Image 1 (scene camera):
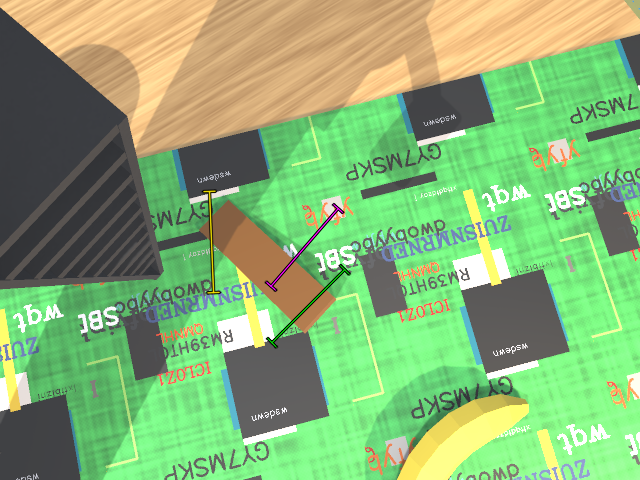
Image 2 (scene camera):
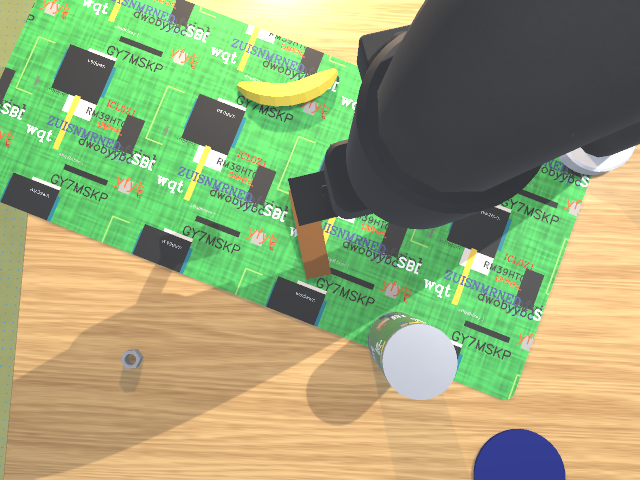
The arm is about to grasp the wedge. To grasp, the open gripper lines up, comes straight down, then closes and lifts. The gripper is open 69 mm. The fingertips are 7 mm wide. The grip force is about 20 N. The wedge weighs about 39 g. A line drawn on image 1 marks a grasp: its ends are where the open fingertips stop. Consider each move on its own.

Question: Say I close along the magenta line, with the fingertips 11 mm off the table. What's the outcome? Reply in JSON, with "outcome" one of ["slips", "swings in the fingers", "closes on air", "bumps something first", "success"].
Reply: {"outcome": "bumps something first"}

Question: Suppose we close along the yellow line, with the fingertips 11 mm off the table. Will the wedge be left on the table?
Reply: Yes
